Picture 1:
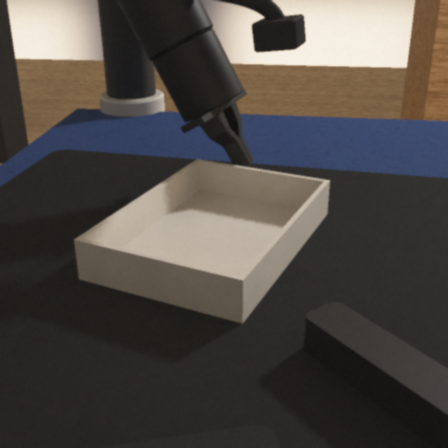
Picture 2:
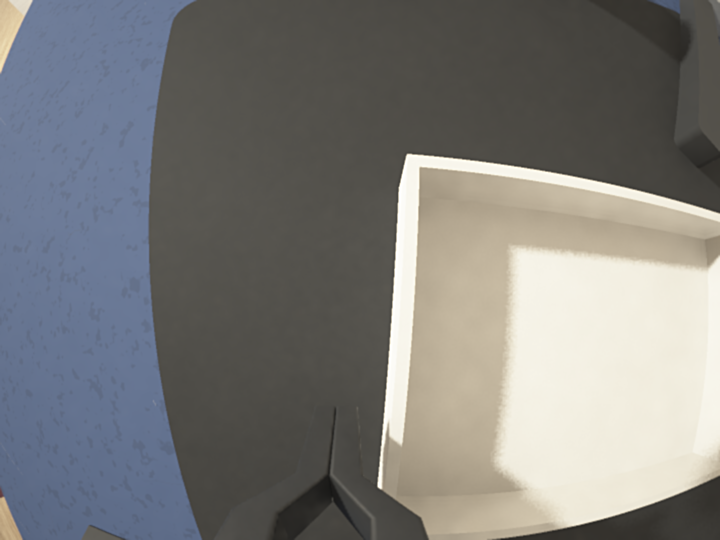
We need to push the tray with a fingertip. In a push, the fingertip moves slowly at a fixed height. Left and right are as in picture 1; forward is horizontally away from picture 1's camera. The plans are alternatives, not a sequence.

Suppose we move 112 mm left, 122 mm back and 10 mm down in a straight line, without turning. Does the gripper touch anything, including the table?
Yes

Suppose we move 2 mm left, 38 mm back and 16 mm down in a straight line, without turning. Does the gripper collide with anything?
Yes.

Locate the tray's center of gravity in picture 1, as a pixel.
(215, 232)

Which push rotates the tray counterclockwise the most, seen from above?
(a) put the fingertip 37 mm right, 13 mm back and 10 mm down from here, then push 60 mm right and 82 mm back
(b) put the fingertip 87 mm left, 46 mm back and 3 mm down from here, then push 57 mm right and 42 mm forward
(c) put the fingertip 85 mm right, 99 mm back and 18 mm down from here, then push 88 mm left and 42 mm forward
(c)

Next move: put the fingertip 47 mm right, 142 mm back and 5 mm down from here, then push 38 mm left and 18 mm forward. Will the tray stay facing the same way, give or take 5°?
Yes.

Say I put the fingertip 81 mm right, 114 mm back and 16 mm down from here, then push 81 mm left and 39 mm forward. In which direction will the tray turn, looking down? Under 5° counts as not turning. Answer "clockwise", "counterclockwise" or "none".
counterclockwise
